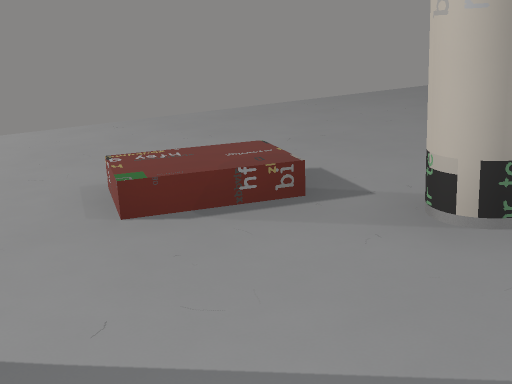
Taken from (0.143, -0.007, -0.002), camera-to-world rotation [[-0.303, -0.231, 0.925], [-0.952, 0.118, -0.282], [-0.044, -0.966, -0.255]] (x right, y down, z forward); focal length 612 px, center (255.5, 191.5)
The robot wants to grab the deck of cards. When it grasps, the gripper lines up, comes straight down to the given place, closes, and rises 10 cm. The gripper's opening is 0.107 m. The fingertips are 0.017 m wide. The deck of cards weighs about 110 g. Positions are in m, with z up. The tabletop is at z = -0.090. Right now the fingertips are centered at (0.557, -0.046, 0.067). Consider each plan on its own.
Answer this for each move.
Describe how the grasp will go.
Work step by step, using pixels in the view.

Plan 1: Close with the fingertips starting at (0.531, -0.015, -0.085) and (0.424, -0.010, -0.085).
Open fingertips: (85, 174) and (86, 222)
Their height above the table: 0.005 m
Way in: clear.
Between the pads: nothing. They close 0.004 m to the side of it.
Answer: The fingers miss it, and close on air.

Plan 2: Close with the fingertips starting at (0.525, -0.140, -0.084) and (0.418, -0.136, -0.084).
Open fingertips: (277, 154) and (339, 192)
Their height above the table: 0.006 m
Way in: clear.
Between the pads: nothing. They close 0.002 m to the side of it.
Answer: The fingers miss it, and close on air.

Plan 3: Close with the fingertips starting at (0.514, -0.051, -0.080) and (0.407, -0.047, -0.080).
Open fingertips: (146, 166) and (170, 213)
Their height above the table: 0.010 m
Way in: clear.
The fingers overlap it by 0.010 m from their tips.
Width at the pads: 0.072 m
Once gripped, the pads press on it about 5° from head-on.
Weight: about 110 g
Center of mass: (200, 174), 0.027 m horizontally from the middle of where it's gripped
The pads can hold that.
Answer: It's held firmly, and lifts cleanly.

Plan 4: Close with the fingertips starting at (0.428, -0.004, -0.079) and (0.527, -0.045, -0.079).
Open fingertips: (71, 210) and (134, 161)
Their height above the table: 0.011 m
Way in: clear.
The fingers overlap it by 0.009 m from their tips.
They meet a corner or a slope.
That's too steep for friction to hold.
Answer: It slips out as the fingers close.

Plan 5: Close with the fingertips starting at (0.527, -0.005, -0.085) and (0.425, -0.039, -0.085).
Open fingertips: (70, 178) and (148, 215)
Their height above the table: 0.005 m
Way in: clear.
The fingers overlap it by 0.015 m from their tips.
They meet a corner or a slope.
That's too steep for friction to hold.
Answer: It slips out as the fingers close.

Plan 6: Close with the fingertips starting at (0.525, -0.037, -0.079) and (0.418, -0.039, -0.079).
Open fingertips: (122, 164) and (149, 207)
Their height above the table: 0.011 m
Way in: clear.
The fingers overlap it by 0.009 m from their tips.
Width at the pads: 0.069 m
Once gripped, the pads press on it head-on.
Weight: about 110 g
Center of mass: (200, 174), 0.038 m horizontally from the middle of where it's gripped
The pads can hold that.
Answer: It's held firmly, and lifts cleanly.

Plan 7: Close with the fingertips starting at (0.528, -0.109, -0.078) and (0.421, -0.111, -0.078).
Open fingertips: (232, 149) and (292, 184)
Their height above the table: 0.012 m
Way in: clear.
The fingers overlap it by 0.008 m from their tips.
Width at the pads: 0.069 m
Once gripped, the pads press on it head-on.
Weight: about 110 g
Center of mass: (200, 174), 0.034 m horizontally from the middle of where it's gripped
The pads can hold that.
Answer: It's held firmly, and lifts cleanly.

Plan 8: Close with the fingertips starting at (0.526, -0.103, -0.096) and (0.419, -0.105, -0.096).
Open fingertips: (225, 178) and (283, 222)
Their height above the table: -0.006 m
Way in: a finger hits the table at (299, 209).
Answer: A finger hits the table on the way in.
